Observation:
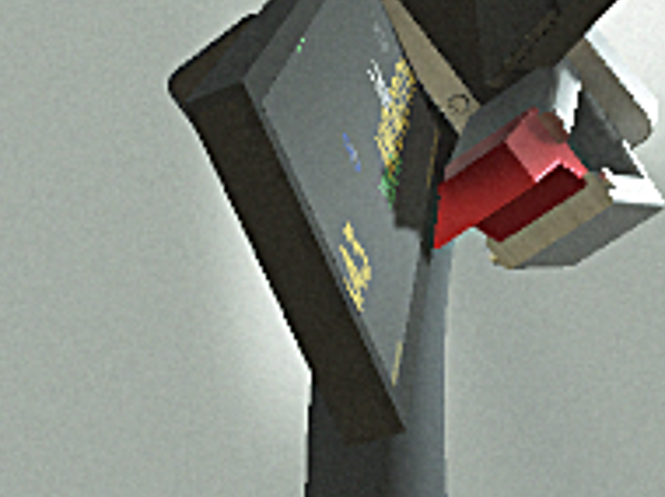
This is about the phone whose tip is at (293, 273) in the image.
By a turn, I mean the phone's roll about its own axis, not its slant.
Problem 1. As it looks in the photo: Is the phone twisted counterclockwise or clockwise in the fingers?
Clockwise

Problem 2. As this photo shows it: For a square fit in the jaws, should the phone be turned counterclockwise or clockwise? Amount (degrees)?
Counterclockwise, 15 degrees

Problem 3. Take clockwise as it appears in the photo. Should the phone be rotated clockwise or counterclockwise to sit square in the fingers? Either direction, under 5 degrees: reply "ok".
Counterclockwise
